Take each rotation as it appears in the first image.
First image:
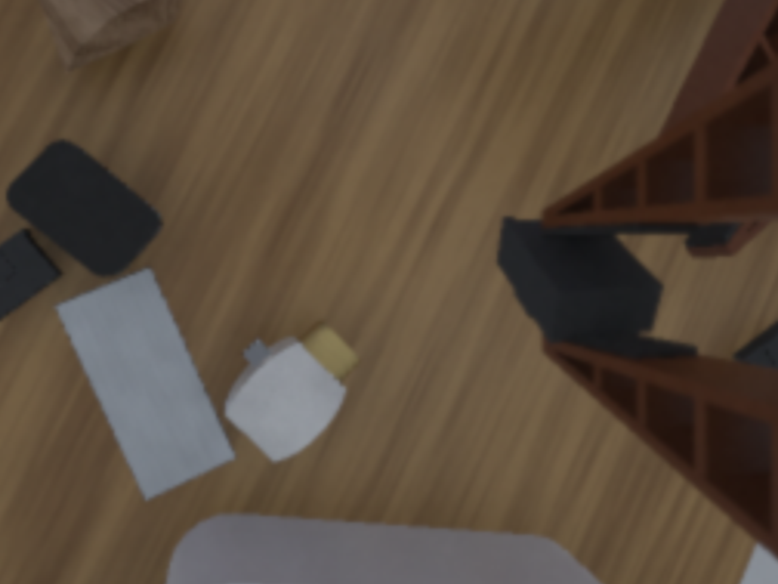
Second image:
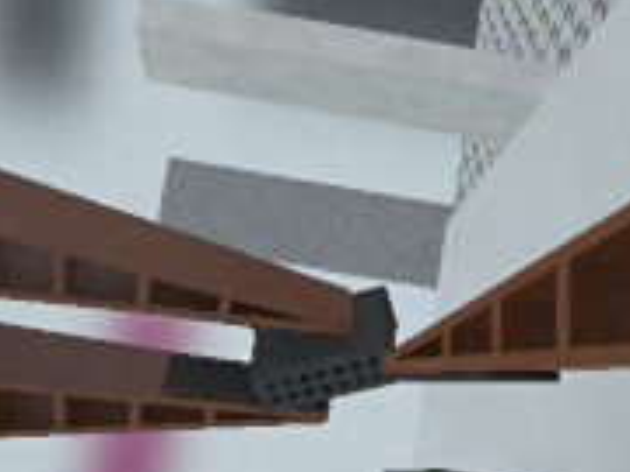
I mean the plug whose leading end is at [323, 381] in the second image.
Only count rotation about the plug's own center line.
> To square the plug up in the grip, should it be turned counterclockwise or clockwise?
Counterclockwise
